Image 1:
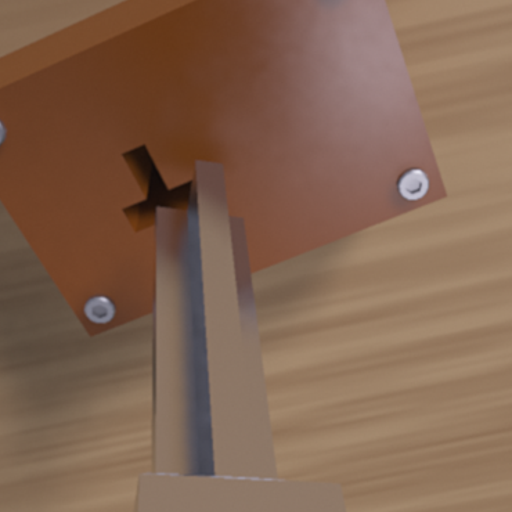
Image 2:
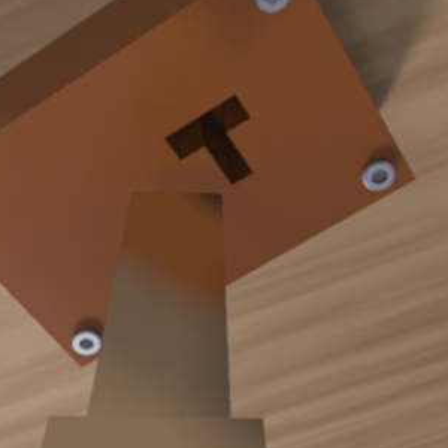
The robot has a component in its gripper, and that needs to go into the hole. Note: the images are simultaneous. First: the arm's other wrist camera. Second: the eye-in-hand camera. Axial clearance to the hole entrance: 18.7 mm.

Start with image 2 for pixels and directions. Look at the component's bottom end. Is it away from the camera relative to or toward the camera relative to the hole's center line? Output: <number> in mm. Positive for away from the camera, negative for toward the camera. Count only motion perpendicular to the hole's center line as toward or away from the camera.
5.2
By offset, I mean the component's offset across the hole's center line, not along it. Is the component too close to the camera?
No.
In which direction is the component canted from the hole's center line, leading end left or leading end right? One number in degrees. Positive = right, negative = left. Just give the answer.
3
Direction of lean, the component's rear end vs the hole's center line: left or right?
left
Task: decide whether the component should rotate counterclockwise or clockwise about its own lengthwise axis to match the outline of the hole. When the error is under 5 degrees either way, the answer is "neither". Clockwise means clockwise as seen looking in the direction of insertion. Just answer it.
counterclockwise
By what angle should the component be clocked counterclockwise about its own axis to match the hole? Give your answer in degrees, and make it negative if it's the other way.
34
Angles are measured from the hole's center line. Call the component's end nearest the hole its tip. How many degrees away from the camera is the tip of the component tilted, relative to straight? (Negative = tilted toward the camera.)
8°
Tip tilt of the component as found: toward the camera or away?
As found, the tip is tilted 8° away from the camera.
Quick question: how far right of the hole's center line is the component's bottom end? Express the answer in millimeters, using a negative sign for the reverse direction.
-9.7
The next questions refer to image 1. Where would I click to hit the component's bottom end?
[202, 201]
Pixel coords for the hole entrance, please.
[152, 184]
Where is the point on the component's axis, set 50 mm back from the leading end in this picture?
[217, 417]
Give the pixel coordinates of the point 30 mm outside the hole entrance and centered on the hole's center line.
[139, 259]
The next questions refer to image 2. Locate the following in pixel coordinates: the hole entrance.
[221, 148]
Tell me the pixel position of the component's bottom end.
[177, 233]
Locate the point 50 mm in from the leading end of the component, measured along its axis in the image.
[164, 400]
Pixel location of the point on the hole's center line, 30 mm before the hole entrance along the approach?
[238, 234]
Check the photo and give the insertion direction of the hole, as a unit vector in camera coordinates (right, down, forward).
[-0.09, -0.58, 0.81]
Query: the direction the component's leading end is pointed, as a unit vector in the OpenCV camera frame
[-0.01, -0.47, 0.88]
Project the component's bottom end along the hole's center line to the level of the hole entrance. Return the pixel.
[172, 181]
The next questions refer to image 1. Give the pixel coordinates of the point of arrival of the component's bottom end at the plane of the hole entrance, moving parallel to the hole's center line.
[204, 159]
